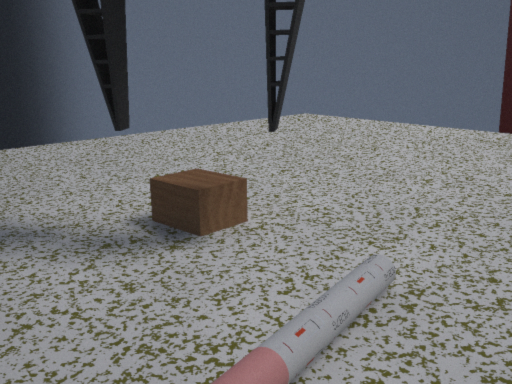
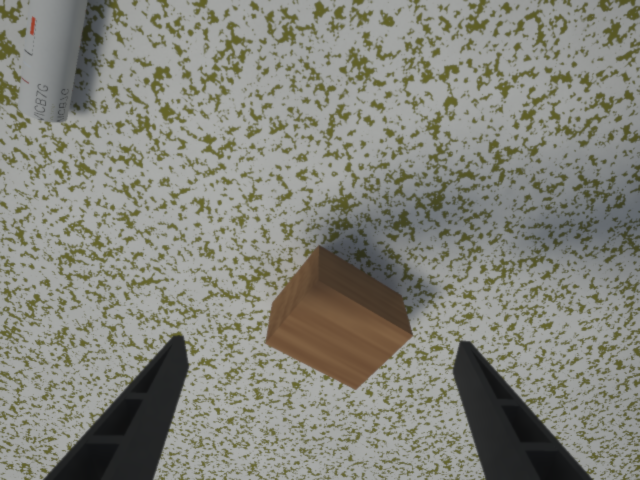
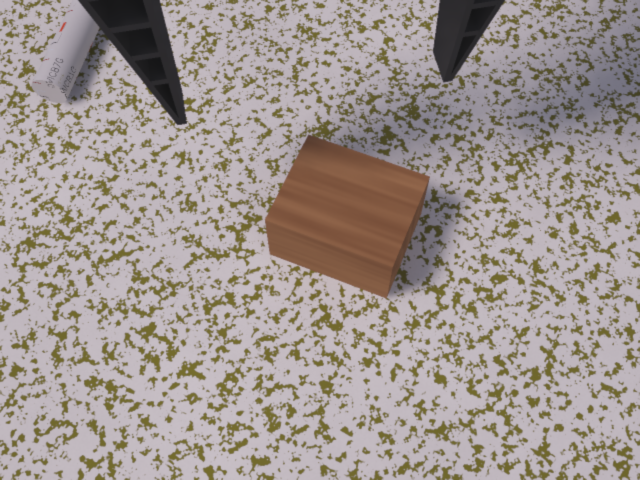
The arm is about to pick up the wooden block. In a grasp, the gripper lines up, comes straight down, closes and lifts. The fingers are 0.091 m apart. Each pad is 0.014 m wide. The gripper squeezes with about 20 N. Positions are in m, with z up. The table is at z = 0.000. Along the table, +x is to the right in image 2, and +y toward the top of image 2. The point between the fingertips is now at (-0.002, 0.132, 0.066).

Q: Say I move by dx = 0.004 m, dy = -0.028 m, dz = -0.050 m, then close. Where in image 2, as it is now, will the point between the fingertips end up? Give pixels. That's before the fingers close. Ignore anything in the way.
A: (329, 321)

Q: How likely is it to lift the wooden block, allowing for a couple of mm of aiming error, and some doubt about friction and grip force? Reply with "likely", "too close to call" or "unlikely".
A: likely

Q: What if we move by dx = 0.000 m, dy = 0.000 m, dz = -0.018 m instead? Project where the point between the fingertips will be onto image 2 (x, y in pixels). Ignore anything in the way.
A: (321, 319)
